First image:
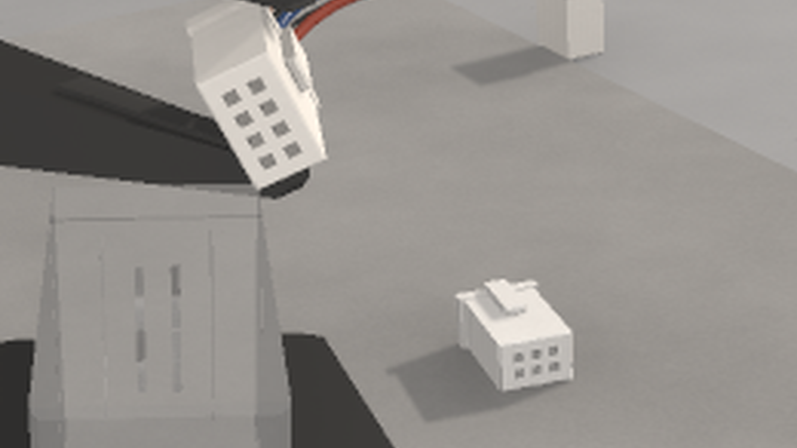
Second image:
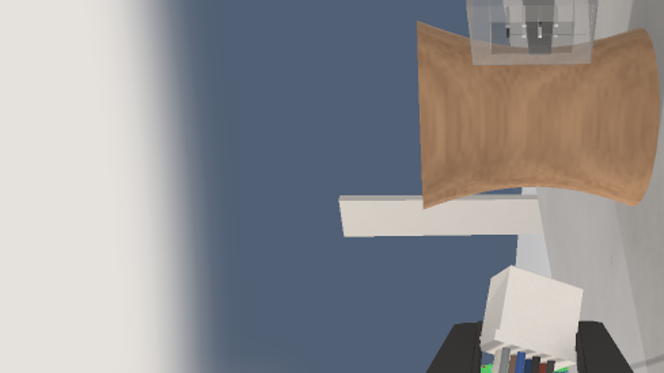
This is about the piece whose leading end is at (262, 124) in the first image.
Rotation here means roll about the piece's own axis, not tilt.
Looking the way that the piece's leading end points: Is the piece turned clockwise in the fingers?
Yes
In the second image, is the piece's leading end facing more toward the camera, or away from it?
Away
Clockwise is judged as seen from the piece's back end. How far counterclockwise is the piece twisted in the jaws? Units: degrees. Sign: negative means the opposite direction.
-27
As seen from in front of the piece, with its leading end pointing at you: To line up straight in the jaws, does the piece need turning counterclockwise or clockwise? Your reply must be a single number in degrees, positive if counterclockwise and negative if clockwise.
-27
